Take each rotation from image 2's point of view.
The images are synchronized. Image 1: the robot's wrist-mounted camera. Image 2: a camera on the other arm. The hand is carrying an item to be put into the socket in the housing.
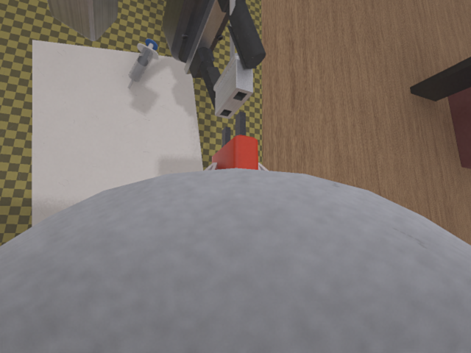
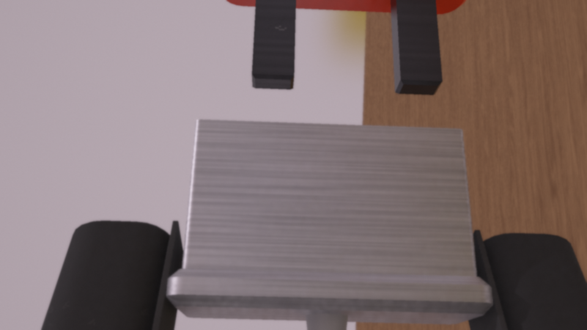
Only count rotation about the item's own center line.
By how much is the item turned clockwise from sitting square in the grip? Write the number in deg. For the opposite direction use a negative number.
-25.4
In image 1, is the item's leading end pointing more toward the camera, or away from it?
away
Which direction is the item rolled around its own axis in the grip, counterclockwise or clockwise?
counterclockwise
